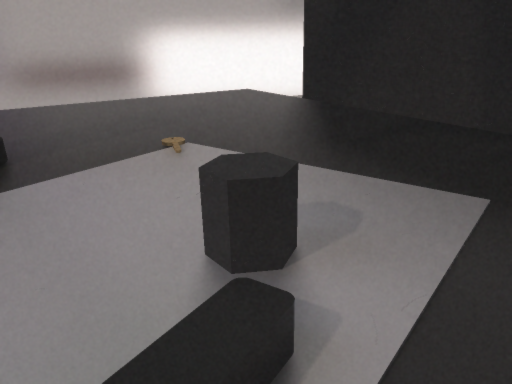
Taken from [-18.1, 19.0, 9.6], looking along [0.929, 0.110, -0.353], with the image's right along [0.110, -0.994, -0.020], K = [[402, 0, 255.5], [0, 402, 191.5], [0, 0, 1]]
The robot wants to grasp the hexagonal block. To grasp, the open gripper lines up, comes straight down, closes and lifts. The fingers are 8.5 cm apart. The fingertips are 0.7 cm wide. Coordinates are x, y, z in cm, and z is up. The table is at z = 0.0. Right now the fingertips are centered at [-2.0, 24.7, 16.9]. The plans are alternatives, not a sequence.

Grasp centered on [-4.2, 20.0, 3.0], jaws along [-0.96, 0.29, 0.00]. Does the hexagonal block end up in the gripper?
No.

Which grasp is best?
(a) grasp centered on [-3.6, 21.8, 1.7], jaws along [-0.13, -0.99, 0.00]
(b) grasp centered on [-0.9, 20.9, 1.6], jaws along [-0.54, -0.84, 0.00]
(b)

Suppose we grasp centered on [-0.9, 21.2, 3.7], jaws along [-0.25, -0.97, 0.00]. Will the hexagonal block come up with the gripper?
Yes.

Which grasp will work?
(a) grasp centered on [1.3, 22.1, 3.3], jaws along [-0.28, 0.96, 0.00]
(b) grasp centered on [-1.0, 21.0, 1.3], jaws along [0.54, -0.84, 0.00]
(b)

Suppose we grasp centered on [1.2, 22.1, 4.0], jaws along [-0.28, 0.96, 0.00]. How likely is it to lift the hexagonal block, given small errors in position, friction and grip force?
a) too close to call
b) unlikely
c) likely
b

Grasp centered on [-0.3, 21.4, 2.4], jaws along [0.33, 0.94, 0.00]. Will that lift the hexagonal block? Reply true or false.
true

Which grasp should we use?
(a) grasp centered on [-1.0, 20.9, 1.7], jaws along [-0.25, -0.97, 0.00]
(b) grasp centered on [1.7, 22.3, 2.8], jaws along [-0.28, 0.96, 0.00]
(a)

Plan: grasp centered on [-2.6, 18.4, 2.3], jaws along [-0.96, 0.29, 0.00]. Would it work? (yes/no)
no
